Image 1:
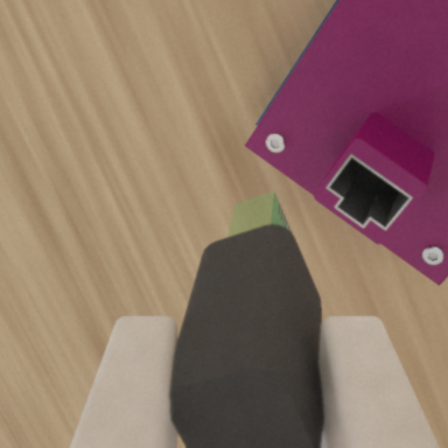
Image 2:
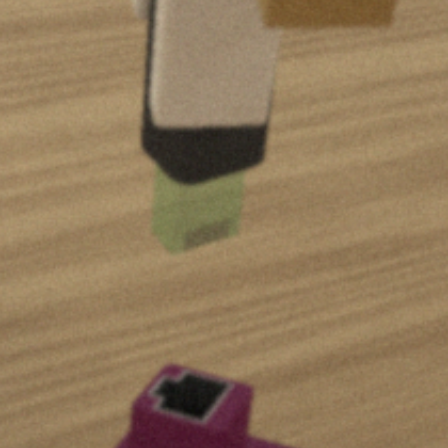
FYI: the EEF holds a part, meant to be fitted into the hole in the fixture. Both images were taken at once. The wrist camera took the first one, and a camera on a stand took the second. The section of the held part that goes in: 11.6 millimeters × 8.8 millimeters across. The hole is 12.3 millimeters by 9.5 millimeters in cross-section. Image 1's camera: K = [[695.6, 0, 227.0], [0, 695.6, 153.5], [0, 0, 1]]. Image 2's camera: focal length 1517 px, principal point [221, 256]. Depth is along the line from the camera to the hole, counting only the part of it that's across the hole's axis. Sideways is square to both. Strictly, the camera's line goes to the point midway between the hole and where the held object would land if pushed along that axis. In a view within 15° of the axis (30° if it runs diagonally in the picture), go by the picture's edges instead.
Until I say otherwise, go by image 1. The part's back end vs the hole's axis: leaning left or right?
right
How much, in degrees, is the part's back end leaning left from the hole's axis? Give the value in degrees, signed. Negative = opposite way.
-14
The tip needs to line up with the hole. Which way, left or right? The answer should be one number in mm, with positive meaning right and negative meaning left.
11
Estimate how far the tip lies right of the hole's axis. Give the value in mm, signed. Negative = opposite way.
-11
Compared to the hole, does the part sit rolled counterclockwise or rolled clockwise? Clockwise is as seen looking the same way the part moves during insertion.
clockwise
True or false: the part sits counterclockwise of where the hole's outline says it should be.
False.
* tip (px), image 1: [268, 227]
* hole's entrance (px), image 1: [368, 192]
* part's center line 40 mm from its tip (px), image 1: [246, 407]
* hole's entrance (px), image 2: [194, 396]
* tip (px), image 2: [194, 234]
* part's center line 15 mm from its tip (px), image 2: [202, 153]
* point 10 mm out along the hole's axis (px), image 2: [200, 337]
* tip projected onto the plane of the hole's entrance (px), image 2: [181, 355]
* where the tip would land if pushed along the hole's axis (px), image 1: [300, 183]
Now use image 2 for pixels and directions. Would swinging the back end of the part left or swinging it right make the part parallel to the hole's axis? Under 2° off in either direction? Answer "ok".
ok
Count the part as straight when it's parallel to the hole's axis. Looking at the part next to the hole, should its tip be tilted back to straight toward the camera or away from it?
Its tip should be tilted back toward the camera.
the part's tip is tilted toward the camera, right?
no
